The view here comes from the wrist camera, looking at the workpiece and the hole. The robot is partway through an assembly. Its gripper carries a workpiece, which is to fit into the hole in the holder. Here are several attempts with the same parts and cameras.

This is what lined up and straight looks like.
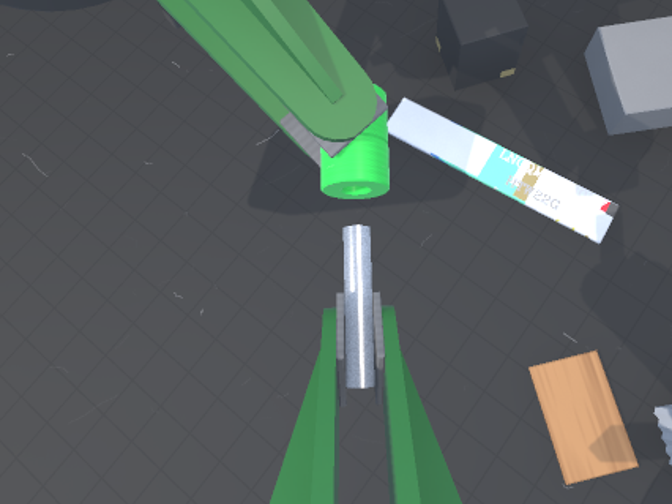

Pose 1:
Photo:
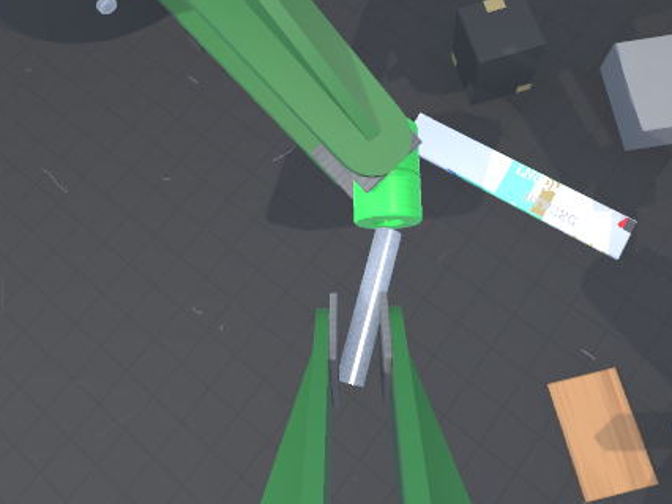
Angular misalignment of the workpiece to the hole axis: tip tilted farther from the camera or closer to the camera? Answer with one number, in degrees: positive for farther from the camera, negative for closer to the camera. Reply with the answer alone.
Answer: 7.3
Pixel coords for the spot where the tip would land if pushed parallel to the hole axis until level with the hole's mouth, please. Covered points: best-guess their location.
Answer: [388, 222]
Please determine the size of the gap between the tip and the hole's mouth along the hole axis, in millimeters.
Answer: 2.3

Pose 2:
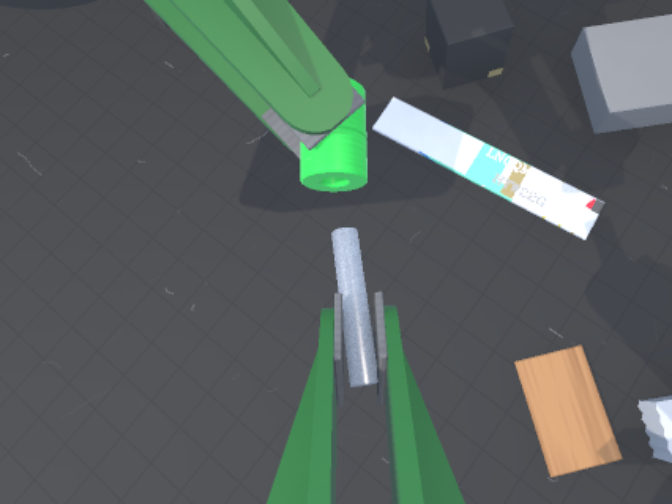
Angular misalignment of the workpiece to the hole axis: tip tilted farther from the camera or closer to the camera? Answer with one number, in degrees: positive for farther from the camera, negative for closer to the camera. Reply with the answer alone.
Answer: 10.9
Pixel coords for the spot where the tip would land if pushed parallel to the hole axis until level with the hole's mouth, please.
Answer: [343, 183]
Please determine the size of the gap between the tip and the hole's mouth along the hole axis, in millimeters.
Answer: 12.1

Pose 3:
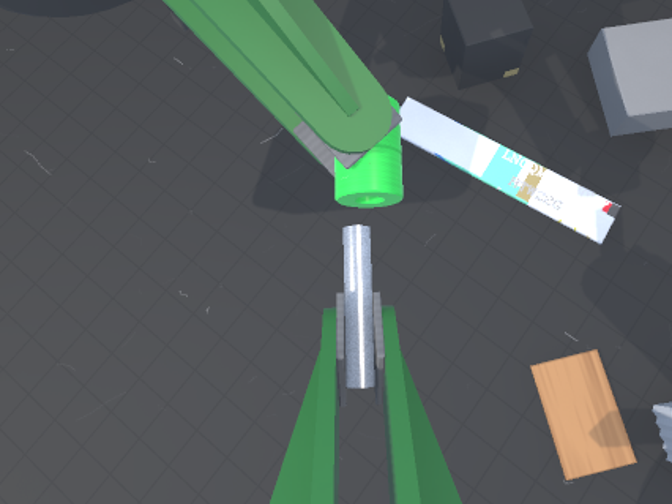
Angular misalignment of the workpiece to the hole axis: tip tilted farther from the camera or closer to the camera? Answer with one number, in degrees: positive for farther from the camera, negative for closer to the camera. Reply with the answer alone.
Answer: 0.9
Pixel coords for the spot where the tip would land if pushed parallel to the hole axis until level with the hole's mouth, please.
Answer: [355, 198]
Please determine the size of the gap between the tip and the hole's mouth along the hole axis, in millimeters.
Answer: 7.1

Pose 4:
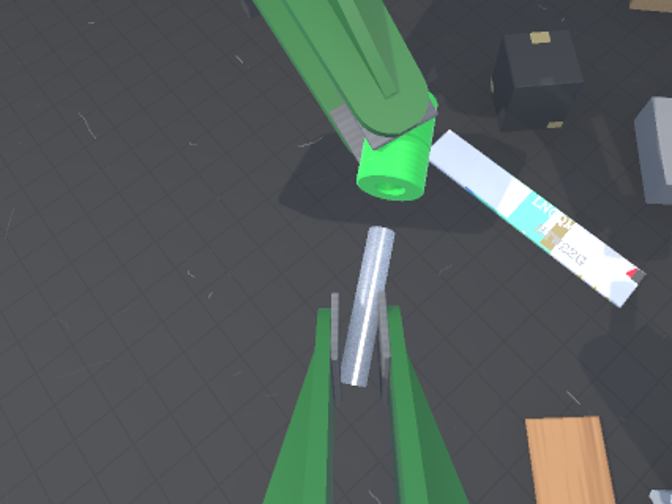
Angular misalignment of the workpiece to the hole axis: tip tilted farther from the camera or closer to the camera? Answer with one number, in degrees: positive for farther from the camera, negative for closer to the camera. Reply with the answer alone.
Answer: 2.1
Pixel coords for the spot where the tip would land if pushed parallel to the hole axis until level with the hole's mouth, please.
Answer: [388, 193]
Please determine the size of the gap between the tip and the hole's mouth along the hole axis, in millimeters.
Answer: 9.7

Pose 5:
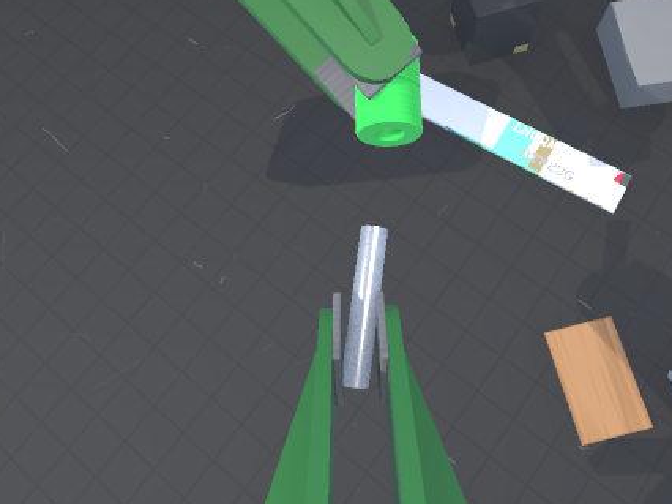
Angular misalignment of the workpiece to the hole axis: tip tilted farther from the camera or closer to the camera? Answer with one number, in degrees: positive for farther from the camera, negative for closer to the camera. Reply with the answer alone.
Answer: -1.1
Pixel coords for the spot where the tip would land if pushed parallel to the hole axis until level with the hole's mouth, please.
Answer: [371, 132]
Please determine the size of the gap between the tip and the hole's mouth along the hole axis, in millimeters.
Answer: 23.4

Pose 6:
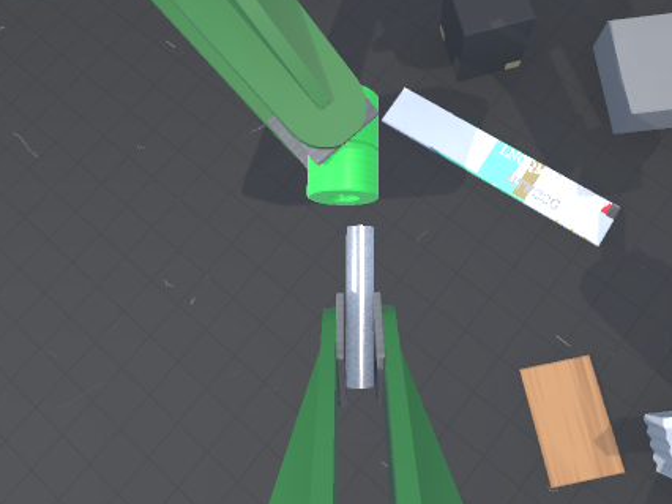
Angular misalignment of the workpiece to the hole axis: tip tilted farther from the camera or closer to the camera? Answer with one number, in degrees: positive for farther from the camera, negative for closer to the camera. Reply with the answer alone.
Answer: 0.0
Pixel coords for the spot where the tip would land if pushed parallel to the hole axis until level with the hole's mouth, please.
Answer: [360, 200]
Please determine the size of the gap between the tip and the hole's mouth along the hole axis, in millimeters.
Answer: 6.3

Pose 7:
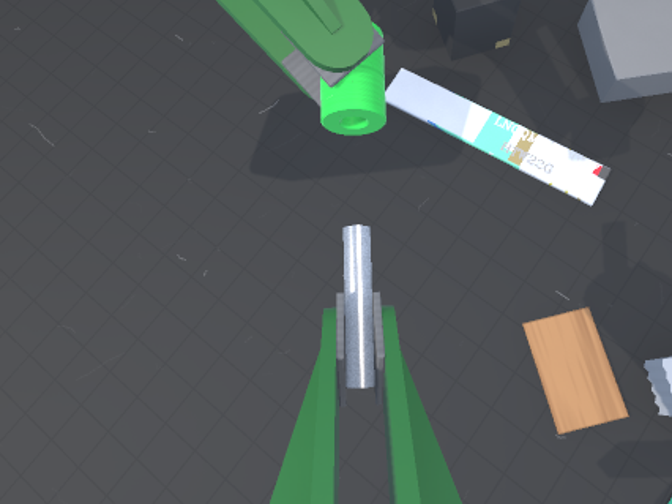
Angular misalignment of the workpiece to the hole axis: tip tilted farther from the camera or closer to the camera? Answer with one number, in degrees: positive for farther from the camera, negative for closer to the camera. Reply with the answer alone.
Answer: 0.0
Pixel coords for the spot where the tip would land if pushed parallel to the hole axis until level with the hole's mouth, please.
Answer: [353, 117]
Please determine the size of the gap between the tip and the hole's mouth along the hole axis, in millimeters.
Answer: 27.2
